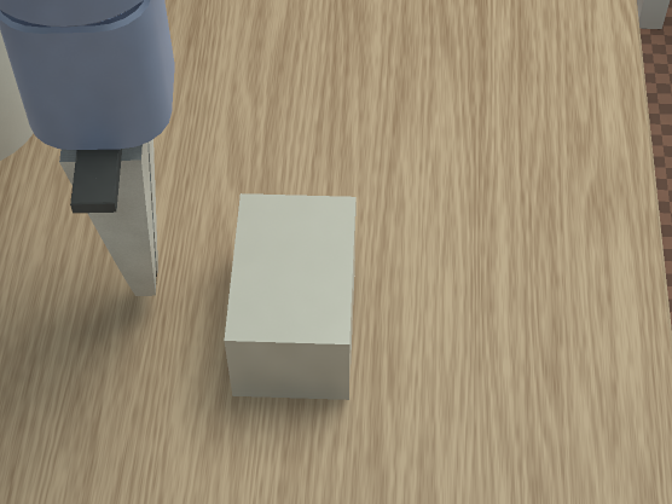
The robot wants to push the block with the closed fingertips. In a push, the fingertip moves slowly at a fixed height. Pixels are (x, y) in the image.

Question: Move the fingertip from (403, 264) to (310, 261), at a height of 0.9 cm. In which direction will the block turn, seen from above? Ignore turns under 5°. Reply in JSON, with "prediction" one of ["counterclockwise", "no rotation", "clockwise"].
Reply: {"prediction": "counterclockwise"}
